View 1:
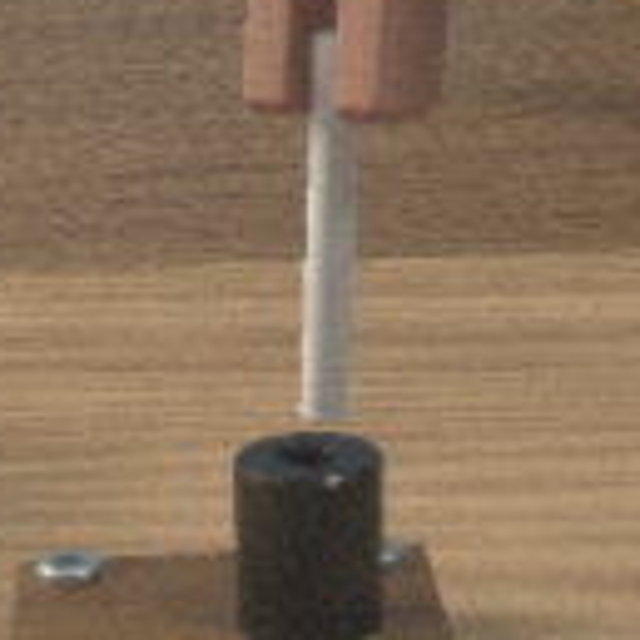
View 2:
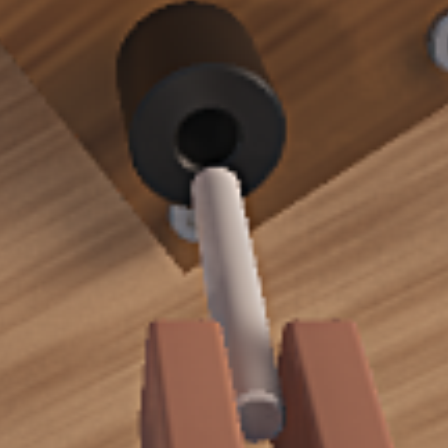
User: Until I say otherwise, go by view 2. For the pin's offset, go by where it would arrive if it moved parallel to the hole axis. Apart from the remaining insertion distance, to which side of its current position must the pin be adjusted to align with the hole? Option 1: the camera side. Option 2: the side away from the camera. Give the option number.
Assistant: 1

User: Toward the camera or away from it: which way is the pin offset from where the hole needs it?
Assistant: Away

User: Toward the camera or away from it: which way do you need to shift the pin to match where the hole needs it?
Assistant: Toward

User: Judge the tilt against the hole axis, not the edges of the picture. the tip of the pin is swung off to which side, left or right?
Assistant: right

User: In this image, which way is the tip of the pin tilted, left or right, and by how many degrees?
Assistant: Right, 3 degrees

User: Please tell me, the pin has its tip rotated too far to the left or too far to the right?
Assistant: Too far to the right.
